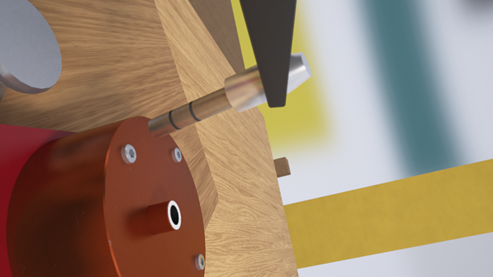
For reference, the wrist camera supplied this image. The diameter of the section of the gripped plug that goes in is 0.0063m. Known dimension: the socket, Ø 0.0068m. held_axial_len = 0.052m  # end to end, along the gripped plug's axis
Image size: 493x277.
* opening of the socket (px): x=174, y=214
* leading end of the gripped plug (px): x=152, y=129
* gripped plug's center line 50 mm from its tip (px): x=299, y=67
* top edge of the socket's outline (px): x=172, y=205
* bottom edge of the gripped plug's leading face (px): x=154, y=136
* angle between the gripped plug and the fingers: 67°
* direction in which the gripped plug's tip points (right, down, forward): [-0.87, 0.32, 0.39]
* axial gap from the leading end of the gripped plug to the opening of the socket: 3.3 mm
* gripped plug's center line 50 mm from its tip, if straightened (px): x=308, y=85
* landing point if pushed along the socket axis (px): x=143, y=132

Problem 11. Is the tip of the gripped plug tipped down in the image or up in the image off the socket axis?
down

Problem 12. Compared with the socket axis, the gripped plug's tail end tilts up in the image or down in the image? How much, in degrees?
up, 5°

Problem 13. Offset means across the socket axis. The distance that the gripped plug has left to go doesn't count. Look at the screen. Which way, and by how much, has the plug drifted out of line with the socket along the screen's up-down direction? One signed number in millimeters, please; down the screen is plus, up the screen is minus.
-28.6 mm

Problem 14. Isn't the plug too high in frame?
Yes

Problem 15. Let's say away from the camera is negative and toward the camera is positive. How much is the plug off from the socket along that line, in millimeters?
+8.0 mm

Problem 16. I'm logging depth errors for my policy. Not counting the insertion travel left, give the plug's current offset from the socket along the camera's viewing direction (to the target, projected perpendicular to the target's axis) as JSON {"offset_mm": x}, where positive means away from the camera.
{"offset_mm": -8.0}

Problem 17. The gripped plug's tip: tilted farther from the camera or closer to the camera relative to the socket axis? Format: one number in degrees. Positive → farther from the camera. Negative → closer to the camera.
13

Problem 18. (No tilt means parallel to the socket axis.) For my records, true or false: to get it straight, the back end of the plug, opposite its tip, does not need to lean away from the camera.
False
